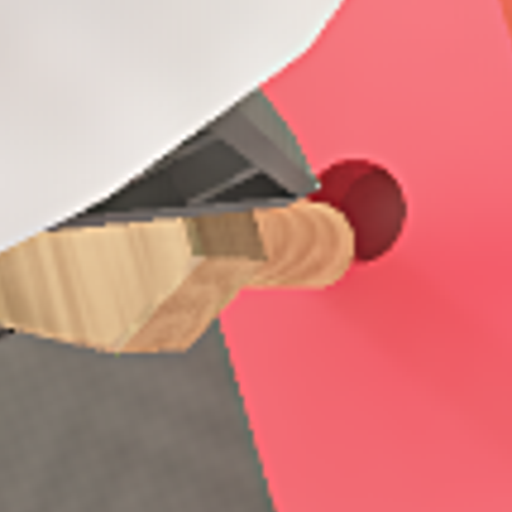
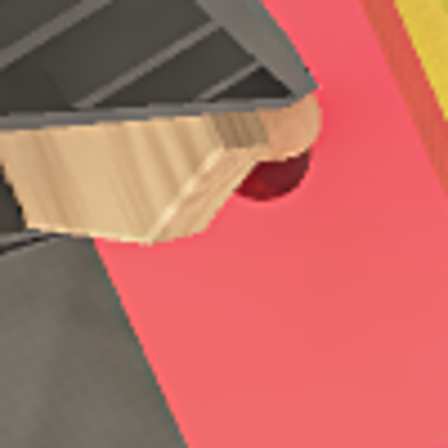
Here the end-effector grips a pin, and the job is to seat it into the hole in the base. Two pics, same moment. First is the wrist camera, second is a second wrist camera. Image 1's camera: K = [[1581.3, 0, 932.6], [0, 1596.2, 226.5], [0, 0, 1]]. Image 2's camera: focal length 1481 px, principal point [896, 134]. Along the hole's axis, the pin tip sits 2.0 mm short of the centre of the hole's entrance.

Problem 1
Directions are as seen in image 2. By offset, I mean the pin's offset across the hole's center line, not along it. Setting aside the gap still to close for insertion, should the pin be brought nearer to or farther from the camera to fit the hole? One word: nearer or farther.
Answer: farther
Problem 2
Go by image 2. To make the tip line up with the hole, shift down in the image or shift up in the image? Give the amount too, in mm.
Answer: 2.9 mm down
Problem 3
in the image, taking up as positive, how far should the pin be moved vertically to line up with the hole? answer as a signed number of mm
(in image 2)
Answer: -2.9 mm
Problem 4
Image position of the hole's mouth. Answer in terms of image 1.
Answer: [354, 211]
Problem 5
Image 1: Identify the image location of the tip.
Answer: [312, 245]
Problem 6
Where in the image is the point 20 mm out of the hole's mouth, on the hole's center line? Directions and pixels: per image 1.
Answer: [252, 194]
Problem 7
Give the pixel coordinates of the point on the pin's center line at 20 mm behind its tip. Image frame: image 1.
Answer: [196, 237]
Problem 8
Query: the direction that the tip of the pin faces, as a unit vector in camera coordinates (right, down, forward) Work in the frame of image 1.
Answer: [0.05, 0.04, 1.00]
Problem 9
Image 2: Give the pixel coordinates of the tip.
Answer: [280, 118]
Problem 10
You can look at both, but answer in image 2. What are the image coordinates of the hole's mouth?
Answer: [261, 152]
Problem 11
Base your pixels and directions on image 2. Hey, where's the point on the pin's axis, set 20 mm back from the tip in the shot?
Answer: [190, 125]
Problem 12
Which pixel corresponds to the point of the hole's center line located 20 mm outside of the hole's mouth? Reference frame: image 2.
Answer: [164, 168]
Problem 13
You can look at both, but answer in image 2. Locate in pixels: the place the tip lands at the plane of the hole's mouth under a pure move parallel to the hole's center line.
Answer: [288, 117]
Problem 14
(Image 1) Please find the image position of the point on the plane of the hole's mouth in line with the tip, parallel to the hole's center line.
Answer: [321, 246]
